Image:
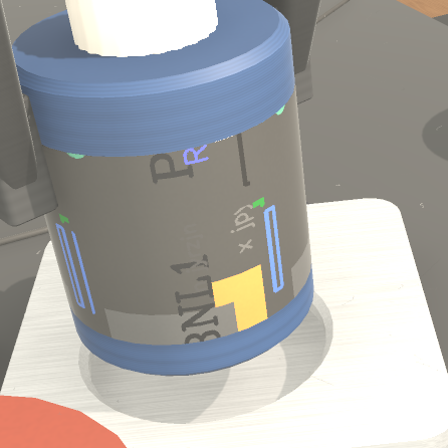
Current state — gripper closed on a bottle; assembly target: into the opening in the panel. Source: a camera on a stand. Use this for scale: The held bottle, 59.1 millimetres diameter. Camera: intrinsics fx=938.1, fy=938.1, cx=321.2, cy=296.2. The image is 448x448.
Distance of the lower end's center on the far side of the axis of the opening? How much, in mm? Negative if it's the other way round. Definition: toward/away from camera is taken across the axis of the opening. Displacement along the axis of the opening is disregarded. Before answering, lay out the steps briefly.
Lower end at [196, 304], opening at [206, 336]
Gap along the axis ≈ 9.4 mm
Pushed straight in, it lands at [201, 334]
Its miss has a component of 2.5 px away from the camera
Scale that way ≈ 2.33 px/mm
Offset = 2.5 / 2.33 = 1.1 mm
Answer: 1.1
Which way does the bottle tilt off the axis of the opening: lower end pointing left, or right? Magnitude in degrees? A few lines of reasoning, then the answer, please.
Lower end at [196, 304]
50 mm back along its center line: [162, 119]
If it were straight, that would be at [161, 119]
The difference has a component of 1.0 px right
At about 4.61 px/mm, that's 1.0 / 4.61 = 0.2 mm
Its top leans asin(0.2 / 50) = 0° that way
Answer: 0°
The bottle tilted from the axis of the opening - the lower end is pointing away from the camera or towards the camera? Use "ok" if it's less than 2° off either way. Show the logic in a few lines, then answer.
Lower end at [196, 304]
50 mm back along its center line: [162, 119]
If it were straight, that would be at [161, 119]
The difference has a component of 0.2 px away from the camera
At about 1.85 px/mm, that's 0.2 / 1.85 = 0.1 mm
Its top leans asin(0.1 / 50) = 0° that way
Answer: ok
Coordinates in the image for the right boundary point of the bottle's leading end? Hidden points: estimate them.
[304, 285]
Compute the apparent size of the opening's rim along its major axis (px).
240
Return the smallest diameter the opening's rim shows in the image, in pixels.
143
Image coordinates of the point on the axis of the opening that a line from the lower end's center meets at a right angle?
[201, 306]
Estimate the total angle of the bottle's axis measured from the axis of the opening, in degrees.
0
